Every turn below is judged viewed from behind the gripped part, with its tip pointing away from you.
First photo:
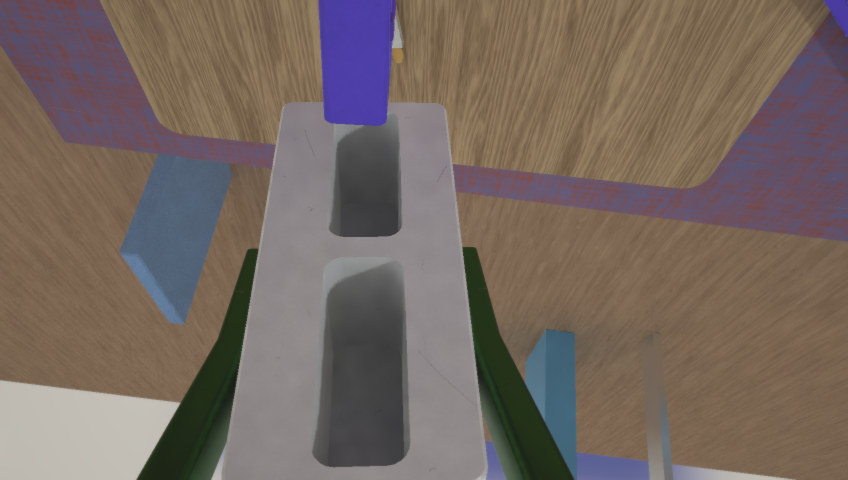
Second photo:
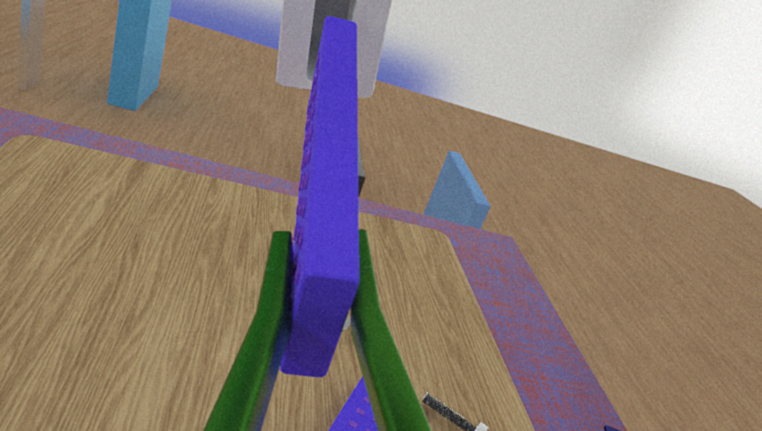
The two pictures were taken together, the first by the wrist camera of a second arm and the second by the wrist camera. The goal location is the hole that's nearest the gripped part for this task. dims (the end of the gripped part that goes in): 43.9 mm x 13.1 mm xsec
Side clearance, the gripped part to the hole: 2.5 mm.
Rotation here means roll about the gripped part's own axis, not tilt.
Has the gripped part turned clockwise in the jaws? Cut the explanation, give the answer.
Yes
